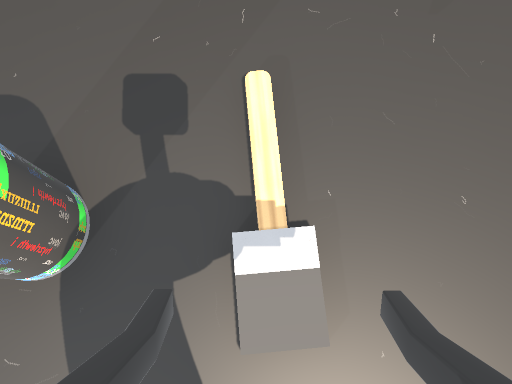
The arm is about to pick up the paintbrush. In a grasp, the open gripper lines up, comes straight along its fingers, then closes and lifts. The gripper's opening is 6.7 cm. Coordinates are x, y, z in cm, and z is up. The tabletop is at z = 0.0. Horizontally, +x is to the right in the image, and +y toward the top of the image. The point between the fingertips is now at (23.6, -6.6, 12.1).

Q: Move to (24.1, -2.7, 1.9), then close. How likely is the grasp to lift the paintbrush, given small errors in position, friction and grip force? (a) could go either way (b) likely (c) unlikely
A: c

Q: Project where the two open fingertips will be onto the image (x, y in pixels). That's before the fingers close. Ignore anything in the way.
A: (218, 235) and (328, 236)

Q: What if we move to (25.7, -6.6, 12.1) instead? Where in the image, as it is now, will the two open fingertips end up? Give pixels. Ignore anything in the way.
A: (237, 302) and (445, 303)

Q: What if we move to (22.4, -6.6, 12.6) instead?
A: (130, 302) and (348, 303)
